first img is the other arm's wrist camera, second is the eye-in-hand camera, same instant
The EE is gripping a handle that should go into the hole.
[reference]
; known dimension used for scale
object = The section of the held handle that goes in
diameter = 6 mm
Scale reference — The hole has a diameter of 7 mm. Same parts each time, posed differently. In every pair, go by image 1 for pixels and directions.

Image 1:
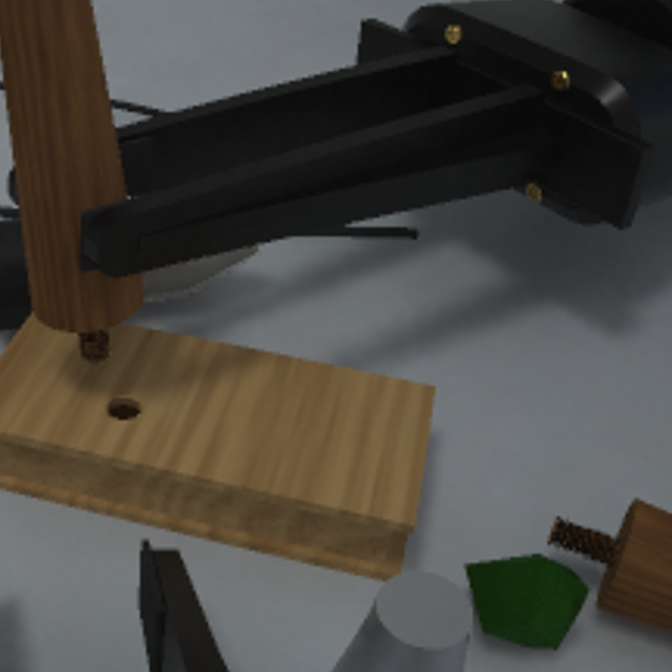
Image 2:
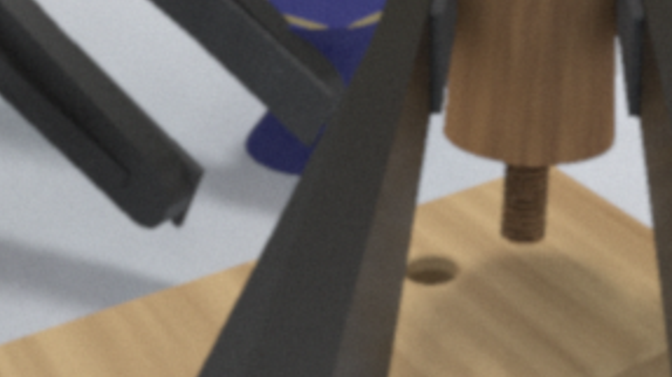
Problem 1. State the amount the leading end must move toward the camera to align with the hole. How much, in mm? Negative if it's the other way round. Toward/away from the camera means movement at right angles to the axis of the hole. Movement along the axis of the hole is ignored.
10

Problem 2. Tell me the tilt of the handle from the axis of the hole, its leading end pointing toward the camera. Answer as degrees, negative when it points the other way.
-1.6

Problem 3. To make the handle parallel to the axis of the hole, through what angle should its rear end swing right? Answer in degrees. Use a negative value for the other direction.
5.9

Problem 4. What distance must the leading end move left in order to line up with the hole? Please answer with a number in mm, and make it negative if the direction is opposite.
-5
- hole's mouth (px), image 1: (123,407)
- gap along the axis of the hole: 6 mm

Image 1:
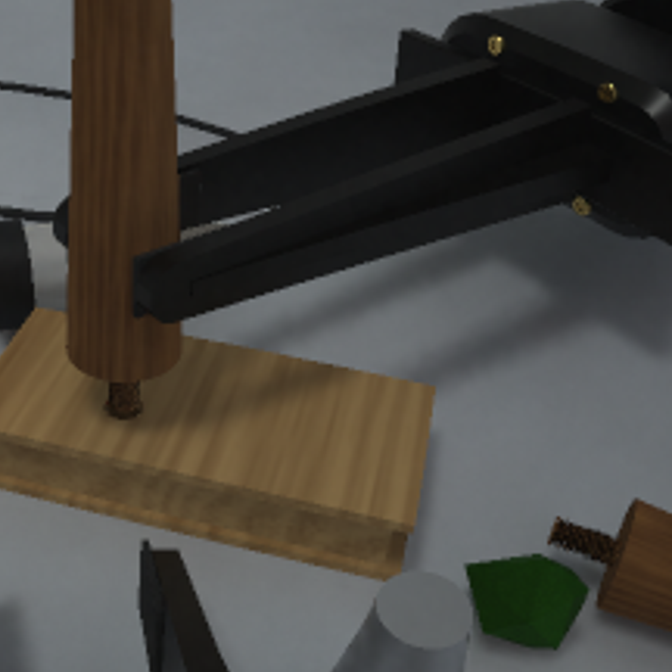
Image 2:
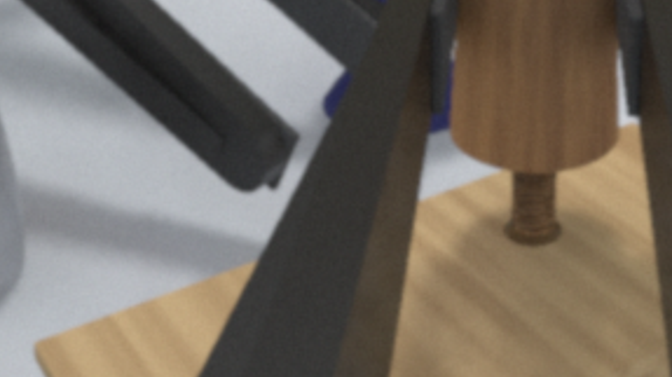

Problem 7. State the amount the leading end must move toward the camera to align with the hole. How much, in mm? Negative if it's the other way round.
0

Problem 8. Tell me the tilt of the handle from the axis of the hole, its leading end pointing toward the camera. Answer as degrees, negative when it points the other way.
0.0

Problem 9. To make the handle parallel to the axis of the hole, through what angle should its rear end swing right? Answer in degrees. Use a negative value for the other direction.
0.0

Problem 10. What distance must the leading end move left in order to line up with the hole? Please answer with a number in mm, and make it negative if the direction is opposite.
0
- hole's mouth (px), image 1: (123,407)
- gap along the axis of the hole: 1 mm

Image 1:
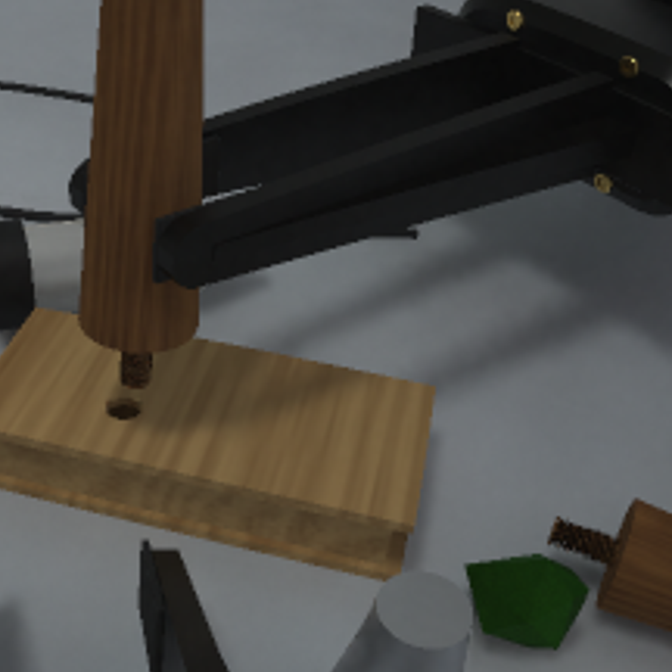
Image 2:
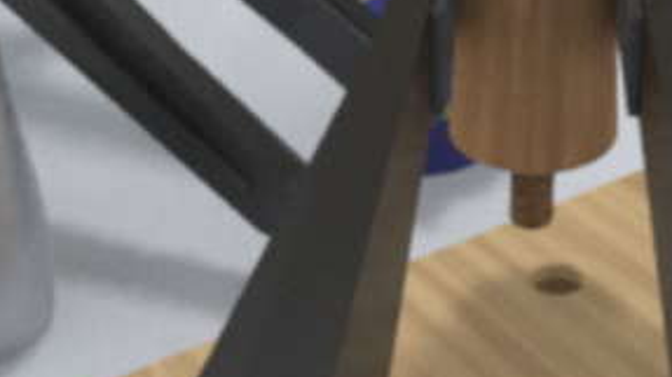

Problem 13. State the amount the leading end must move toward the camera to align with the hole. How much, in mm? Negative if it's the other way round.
-3

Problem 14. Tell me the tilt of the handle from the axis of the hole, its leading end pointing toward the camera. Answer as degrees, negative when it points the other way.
1.9

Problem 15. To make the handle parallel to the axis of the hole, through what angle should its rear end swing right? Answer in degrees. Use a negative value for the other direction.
-1.9

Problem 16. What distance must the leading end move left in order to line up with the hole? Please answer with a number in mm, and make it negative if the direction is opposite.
2
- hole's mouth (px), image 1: (123,407)
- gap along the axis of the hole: 9 mm
